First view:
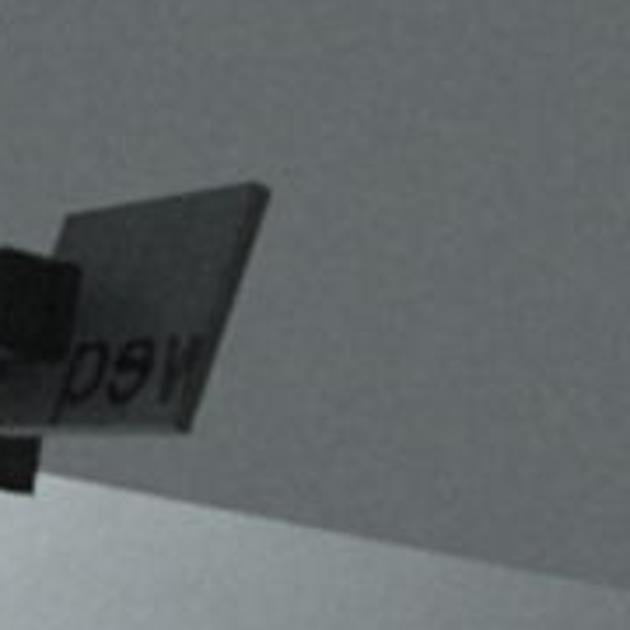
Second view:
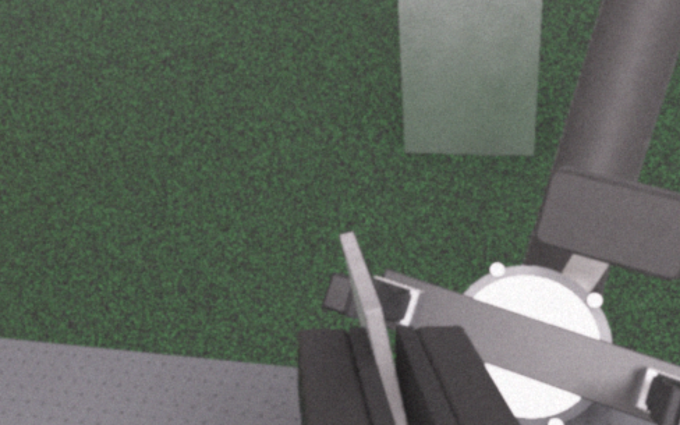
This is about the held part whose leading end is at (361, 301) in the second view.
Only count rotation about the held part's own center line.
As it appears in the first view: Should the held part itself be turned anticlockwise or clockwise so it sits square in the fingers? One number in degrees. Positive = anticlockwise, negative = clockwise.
12.6
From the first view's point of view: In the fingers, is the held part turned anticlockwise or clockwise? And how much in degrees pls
clockwise, 12.6°
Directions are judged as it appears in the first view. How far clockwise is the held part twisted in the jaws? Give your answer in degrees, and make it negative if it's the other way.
12.6
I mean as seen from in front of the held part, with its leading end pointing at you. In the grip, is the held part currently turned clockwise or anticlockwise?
clockwise
